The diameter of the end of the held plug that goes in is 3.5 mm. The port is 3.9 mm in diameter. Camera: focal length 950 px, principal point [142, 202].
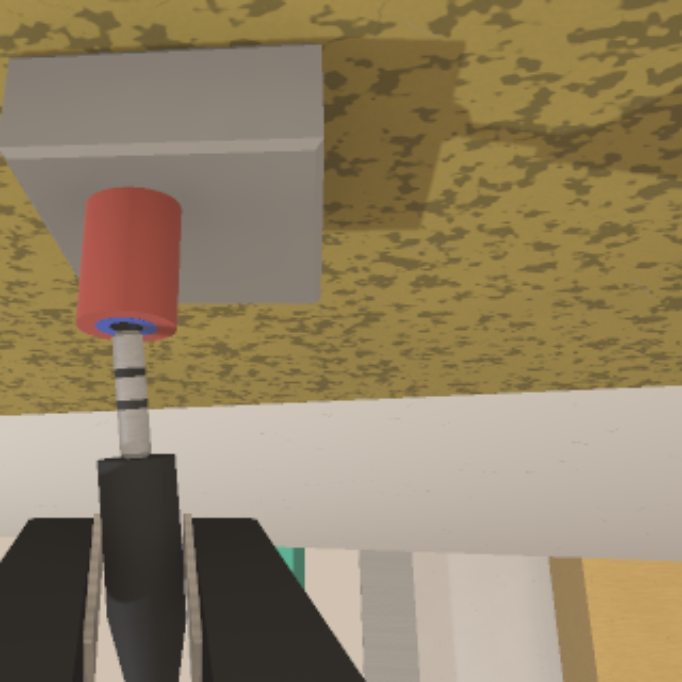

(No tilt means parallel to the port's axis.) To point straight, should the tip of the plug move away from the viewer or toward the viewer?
away

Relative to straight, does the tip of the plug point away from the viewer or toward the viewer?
toward

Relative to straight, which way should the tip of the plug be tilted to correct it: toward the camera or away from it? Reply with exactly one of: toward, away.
away

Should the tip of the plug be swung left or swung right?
It should be swung right.
